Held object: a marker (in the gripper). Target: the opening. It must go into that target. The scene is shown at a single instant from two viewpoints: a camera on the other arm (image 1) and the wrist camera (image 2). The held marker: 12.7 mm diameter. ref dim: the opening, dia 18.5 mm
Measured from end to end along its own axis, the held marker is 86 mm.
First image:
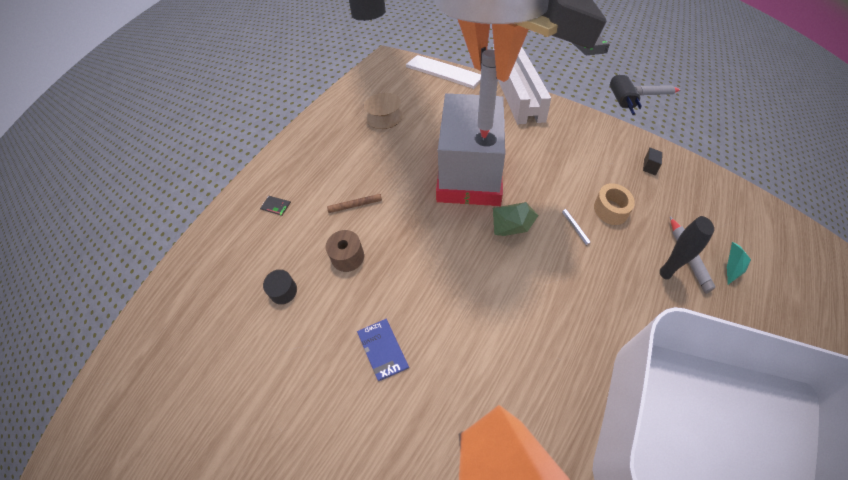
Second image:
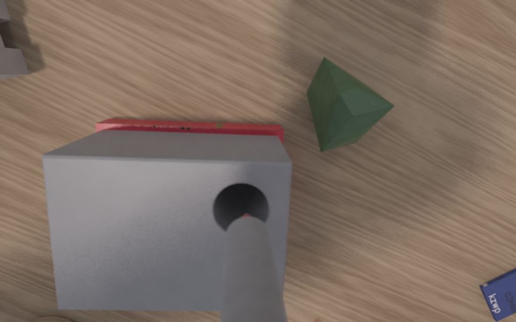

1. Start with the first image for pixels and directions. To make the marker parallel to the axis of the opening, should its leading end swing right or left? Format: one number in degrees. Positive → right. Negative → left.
1
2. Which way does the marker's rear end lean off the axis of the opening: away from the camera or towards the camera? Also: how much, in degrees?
1 degree towards
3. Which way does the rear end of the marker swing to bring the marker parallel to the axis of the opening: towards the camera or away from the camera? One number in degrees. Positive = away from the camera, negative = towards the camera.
1
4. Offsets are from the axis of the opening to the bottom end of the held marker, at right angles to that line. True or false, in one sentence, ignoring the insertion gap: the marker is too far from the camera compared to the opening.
False, it is not too far from the camera.
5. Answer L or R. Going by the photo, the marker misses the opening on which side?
L
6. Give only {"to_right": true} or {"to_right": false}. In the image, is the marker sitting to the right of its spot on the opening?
{"to_right": false}
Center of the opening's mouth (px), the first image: (485, 138)
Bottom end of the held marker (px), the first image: (483, 139)
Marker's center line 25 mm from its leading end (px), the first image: (485, 117)
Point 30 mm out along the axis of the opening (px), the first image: (487, 111)
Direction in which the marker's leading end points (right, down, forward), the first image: [0.03, 0.52, 0.85]
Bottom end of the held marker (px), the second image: (246, 215)
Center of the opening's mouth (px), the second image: (241, 210)
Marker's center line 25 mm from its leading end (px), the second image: (248, 250)
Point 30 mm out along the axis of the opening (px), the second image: (240, 255)
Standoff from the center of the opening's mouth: 0.2 mm
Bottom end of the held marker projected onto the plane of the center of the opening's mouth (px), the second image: (246, 215)
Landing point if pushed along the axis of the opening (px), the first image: (483, 139)
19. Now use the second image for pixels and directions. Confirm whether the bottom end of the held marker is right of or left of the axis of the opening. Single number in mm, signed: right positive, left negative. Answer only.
1.7
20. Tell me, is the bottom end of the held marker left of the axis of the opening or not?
No
